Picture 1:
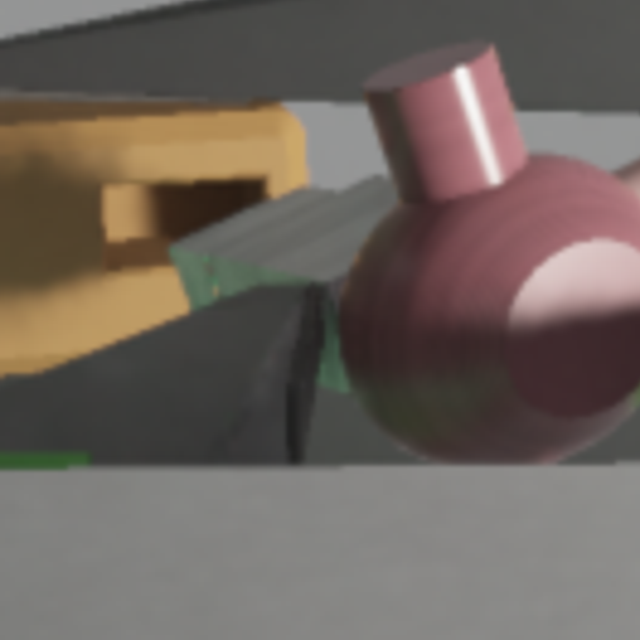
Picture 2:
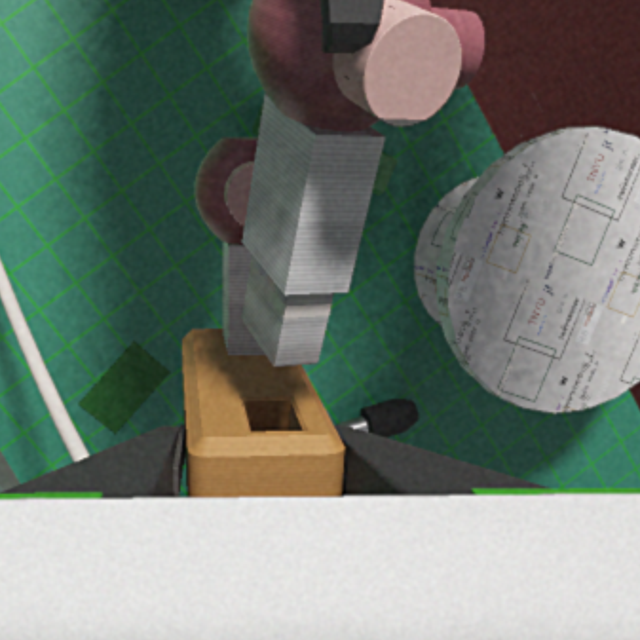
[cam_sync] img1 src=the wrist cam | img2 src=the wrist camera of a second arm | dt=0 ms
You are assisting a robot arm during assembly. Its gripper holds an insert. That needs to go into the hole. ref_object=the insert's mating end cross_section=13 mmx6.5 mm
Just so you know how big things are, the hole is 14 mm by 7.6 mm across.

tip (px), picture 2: (278, 341)
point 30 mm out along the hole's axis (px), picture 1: (244, 315)
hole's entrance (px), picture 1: (186, 224)
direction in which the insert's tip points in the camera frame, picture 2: [-0.14, 0.83, 0.55]

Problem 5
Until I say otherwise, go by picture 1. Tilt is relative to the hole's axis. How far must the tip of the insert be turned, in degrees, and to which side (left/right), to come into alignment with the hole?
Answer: 15 degrees, right

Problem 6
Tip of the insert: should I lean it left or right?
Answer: Right.

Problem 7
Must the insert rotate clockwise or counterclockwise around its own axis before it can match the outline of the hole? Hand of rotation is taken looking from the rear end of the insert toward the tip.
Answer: clockwise

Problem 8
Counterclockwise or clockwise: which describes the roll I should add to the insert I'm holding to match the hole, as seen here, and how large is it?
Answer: Clockwise, 17°.

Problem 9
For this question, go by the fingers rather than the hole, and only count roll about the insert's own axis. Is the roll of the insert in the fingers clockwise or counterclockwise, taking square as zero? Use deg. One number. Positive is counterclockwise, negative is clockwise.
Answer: 20
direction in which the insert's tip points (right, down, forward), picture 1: [-0.51, -0.08, 0.86]
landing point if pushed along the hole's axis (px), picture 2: (276, 420)

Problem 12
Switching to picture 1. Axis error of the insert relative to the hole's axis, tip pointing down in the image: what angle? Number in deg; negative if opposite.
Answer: 7

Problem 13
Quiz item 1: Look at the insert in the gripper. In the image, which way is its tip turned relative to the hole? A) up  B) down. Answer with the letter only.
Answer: B
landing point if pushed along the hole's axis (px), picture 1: (222, 218)
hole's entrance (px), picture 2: (271, 412)
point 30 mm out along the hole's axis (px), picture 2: (276, 210)
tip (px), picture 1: (245, 251)

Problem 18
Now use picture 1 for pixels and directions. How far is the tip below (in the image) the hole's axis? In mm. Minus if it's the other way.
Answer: -0.3
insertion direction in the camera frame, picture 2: [0.00, 0.95, 0.31]
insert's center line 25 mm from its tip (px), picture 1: (390, 284)
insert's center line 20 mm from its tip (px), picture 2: (303, 209)
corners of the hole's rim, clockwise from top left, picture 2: (242, 398), (290, 397), (304, 429), (251, 430)

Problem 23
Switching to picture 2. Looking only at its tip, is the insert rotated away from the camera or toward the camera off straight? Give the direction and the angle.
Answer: Away from the camera, 15°

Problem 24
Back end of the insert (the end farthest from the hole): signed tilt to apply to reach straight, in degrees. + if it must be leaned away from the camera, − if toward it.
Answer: 15°
